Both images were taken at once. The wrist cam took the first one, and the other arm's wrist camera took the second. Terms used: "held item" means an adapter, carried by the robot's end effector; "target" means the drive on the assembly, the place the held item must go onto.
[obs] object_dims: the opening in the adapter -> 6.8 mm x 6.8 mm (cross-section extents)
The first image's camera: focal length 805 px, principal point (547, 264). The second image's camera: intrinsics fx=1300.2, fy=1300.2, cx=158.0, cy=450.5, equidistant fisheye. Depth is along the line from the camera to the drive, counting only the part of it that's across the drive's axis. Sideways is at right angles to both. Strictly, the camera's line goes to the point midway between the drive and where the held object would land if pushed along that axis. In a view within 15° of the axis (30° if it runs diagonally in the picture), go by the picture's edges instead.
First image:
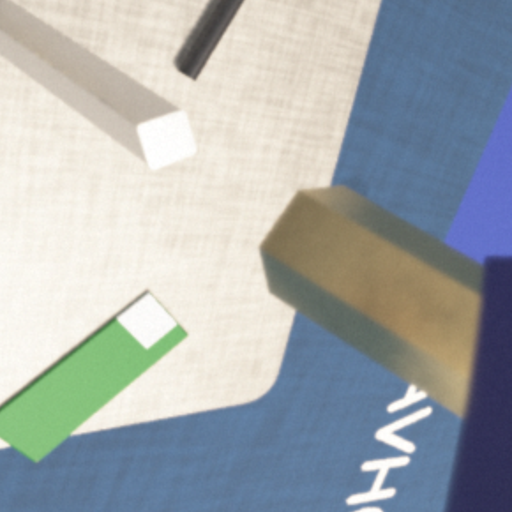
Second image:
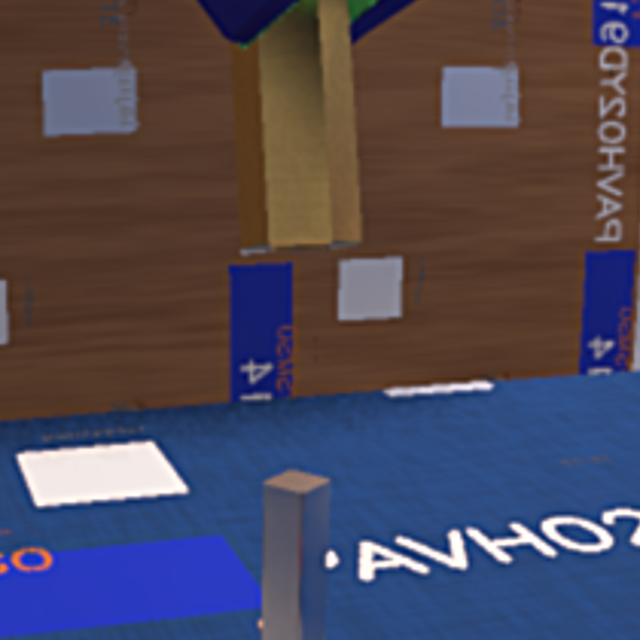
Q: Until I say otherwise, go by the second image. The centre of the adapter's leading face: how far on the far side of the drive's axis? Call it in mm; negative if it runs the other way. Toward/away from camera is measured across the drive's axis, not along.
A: 1.5

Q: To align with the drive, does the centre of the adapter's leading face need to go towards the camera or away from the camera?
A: Towards

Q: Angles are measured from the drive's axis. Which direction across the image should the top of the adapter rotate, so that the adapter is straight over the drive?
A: Right

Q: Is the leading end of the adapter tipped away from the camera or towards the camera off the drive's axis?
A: Towards

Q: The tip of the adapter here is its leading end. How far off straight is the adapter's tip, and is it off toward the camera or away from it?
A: 13.4°, toward the camera

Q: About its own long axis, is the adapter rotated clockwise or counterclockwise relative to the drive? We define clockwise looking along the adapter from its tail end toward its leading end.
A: Counterclockwise

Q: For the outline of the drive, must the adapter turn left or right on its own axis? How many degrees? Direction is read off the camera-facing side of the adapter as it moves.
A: Left, 34.4°
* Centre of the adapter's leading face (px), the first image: (304, 237)
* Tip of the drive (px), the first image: (168, 139)
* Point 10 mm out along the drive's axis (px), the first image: (207, 167)
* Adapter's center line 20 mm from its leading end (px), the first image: (444, 322)
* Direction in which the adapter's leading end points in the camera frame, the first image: [-0.83, -0.46, 0.31]
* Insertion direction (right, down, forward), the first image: [-0.74, -0.42, 0.52]
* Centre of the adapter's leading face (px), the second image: (301, 248)
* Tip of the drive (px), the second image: (296, 481)
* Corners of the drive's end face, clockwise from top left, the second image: (261, 482), (290, 469), (331, 479), (303, 493)
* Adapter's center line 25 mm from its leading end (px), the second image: (290, 46)
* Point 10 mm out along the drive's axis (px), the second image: (297, 404)
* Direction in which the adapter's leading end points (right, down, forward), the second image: [0.05, 1.00, 0.08]
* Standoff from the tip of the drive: 29.3 mm
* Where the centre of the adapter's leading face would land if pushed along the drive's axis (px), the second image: (299, 477)
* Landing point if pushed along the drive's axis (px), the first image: (175, 147)
